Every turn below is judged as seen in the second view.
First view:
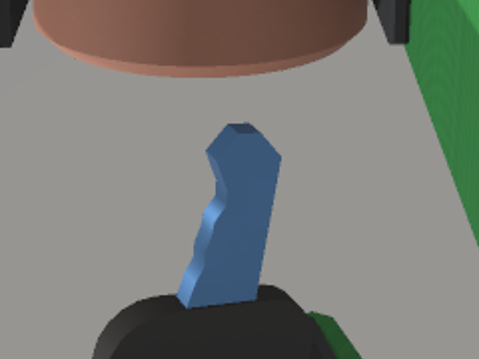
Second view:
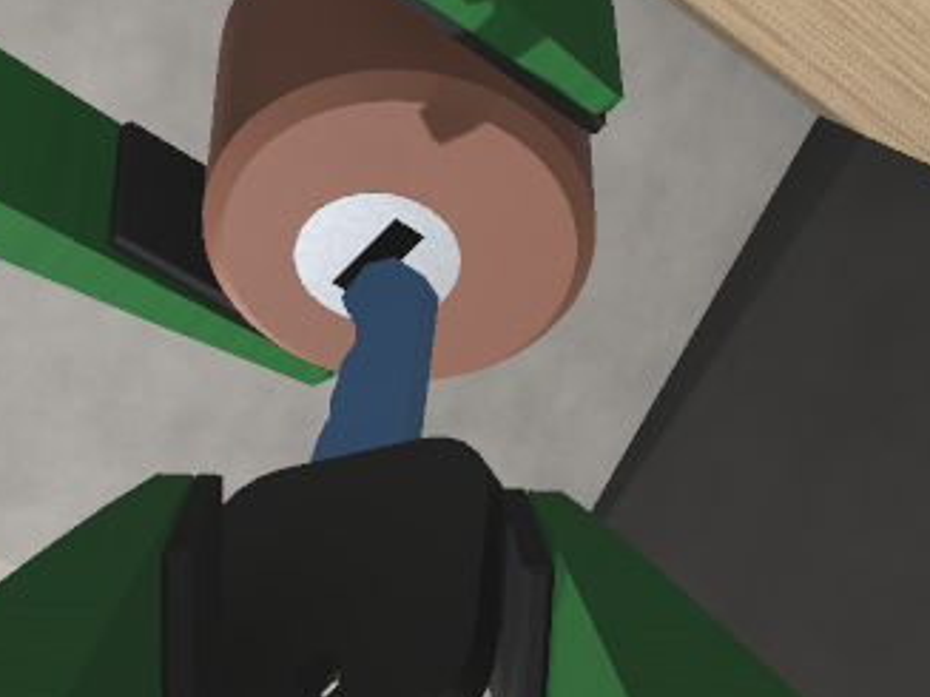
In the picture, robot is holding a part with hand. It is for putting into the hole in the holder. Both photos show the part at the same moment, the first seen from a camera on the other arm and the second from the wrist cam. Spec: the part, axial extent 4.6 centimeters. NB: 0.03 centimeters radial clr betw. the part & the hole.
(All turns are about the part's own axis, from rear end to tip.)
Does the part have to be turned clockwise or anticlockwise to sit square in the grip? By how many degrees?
Clockwise, 29°
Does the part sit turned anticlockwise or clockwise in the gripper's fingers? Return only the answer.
Anticlockwise
